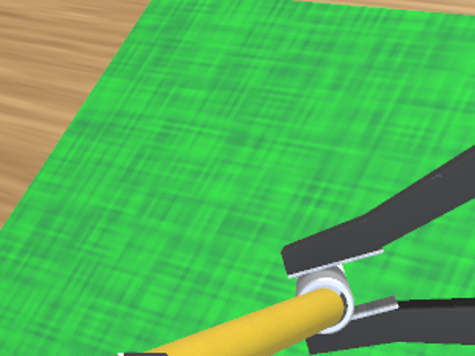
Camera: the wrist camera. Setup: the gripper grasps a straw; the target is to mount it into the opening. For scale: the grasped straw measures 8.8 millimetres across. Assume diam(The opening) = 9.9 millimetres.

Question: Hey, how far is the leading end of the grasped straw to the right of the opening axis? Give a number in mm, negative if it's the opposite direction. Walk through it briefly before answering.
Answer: Tip at (324, 307), opening at (324, 306)
Gap along the axis ≈ 1.6 mm
Pushed straight in, it lands at (323, 306)
Its miss has a component of 0.7 px to the left
Scale that way ≈ 4.65 px/mm
Offset = 0.7 / 4.65 = 0.2 mm
So: -0.2
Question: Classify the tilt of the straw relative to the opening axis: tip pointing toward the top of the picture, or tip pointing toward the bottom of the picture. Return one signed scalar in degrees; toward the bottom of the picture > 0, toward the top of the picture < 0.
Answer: 0
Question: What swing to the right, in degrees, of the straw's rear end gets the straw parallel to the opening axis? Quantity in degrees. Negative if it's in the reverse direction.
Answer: 20
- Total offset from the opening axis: 0.2 mm
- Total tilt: 20°
